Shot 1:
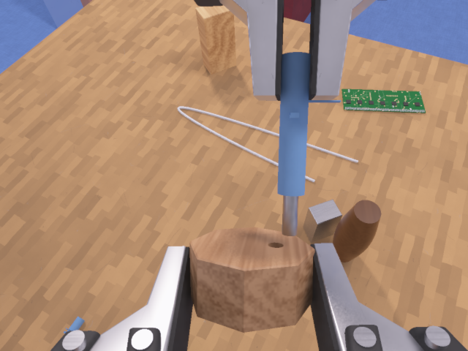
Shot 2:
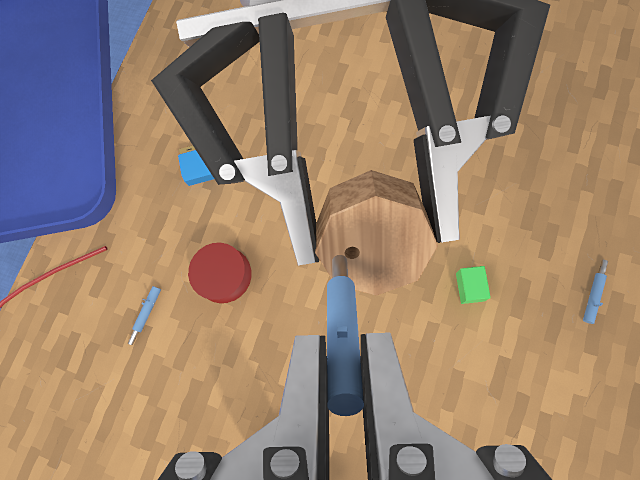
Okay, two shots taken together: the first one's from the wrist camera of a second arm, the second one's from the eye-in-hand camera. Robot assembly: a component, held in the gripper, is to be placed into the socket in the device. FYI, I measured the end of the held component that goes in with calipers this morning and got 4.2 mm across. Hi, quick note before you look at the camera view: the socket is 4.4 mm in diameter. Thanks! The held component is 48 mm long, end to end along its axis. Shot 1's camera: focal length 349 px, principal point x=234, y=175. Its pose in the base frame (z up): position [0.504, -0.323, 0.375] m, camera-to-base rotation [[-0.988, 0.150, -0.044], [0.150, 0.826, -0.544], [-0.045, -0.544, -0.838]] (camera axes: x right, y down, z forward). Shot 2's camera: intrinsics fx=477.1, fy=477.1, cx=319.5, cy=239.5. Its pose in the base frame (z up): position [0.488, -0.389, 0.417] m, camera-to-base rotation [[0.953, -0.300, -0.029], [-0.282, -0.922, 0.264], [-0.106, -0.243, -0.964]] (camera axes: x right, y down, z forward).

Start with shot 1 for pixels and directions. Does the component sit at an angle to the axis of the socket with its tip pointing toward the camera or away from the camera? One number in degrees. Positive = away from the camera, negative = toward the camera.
0
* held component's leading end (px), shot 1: x=289, y=234
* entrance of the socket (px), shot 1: x=275, y=245
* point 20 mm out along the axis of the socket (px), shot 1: x=277, y=175
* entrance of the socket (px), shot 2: x=352, y=252
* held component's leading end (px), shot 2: x=339, y=260
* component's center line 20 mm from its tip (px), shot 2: x=341, y=308
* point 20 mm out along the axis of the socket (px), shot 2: x=355, y=299
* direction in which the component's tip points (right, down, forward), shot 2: [0.01, -0.57, 0.82]
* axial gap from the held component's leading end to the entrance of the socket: 3 mm
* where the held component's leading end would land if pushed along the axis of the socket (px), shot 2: x=339, y=253
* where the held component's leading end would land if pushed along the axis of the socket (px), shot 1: x=288, y=246
